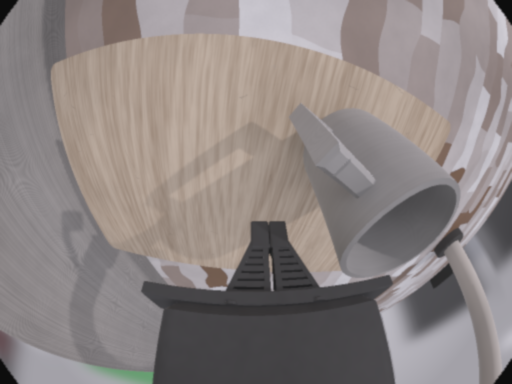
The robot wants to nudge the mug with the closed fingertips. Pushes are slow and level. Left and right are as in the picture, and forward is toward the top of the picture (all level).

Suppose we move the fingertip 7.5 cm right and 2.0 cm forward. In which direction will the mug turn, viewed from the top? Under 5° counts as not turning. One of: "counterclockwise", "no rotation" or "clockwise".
no rotation

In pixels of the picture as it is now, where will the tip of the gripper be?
(389, 197)

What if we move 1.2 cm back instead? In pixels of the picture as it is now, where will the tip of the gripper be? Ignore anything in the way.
(266, 238)

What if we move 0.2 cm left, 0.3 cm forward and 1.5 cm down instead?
(263, 204)

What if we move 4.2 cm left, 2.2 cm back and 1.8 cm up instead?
(198, 269)

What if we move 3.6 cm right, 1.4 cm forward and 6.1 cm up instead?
(371, 316)
